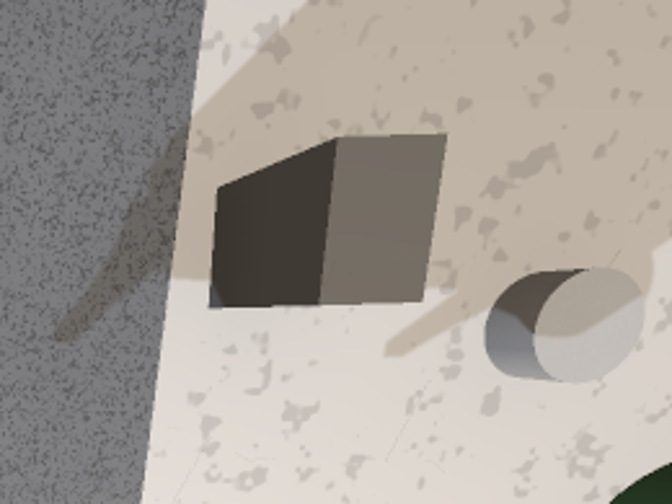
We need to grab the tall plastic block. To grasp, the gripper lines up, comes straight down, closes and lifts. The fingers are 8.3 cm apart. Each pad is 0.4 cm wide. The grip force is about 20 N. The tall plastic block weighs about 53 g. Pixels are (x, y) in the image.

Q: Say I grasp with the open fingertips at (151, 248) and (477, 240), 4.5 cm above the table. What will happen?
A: It's held firmly, and lifts cleanly.
